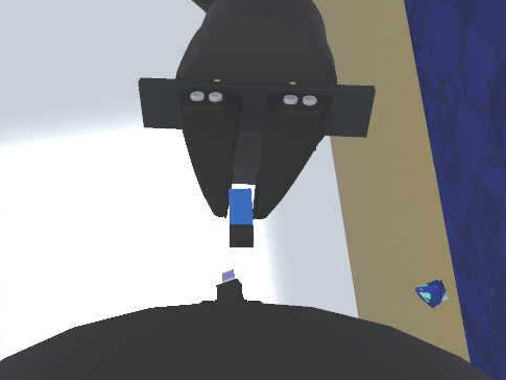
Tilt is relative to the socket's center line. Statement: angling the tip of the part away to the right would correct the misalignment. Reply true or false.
true
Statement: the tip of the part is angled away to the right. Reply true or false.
false
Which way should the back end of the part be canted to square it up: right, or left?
It should be canted left.
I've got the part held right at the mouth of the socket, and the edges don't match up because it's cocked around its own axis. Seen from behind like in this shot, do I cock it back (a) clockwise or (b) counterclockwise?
a
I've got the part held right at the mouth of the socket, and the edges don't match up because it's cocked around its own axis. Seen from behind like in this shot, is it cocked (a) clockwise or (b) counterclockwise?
b
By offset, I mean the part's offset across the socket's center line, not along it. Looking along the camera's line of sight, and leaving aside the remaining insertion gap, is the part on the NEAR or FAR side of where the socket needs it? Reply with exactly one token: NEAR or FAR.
NEAR
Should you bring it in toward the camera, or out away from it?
Out away from it
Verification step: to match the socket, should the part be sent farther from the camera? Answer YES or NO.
YES
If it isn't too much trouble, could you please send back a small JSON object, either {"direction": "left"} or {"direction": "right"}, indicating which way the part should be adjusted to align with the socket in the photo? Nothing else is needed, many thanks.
{"direction": "right"}
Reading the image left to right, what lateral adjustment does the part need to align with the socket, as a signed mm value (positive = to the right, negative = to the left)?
+4.1 mm
